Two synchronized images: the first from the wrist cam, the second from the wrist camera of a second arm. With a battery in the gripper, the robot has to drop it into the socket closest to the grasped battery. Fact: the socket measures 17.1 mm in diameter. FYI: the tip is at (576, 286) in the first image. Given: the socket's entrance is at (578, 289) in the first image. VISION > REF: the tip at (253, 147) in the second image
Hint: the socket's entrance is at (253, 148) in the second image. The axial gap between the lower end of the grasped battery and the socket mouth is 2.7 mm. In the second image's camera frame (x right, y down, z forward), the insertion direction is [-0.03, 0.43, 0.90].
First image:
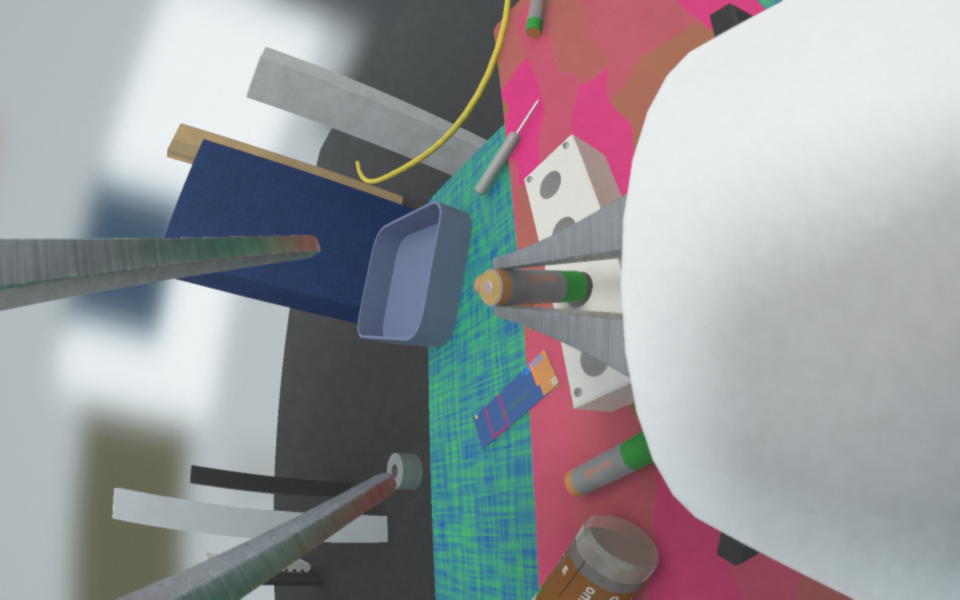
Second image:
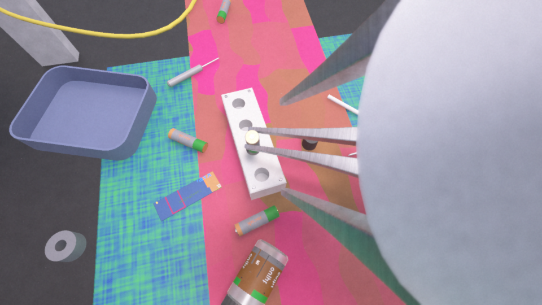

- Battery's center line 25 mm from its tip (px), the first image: (536, 286)
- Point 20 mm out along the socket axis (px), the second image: (252, 140)
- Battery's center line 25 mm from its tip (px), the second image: (253, 142)
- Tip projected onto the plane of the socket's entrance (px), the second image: (253, 148)
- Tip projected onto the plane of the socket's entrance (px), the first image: (580, 287)
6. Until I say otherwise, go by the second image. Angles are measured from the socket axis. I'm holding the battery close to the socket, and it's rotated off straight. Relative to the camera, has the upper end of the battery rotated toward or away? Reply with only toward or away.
toward
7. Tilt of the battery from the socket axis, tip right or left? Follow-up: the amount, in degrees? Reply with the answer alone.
Right, 1°
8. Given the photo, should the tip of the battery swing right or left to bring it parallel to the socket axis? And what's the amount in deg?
Left, 1°
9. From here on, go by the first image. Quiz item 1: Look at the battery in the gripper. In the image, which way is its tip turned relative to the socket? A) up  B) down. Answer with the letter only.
A
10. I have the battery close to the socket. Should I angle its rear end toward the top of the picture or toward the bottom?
Top
